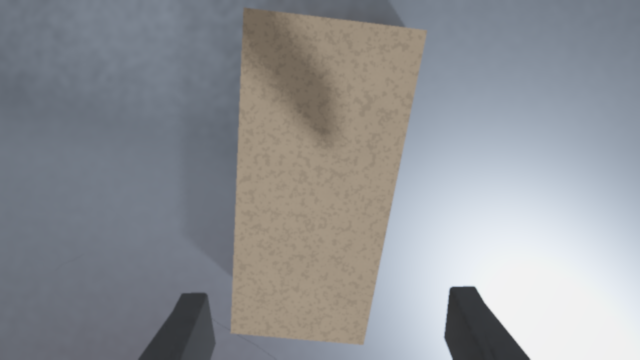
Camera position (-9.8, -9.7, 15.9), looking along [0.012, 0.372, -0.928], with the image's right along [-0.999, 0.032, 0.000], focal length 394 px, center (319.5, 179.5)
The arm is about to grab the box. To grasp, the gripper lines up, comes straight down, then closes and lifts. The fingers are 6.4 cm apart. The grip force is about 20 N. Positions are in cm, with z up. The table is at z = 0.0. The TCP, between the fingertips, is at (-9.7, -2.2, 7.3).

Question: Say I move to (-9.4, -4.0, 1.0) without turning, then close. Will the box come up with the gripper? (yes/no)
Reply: yes
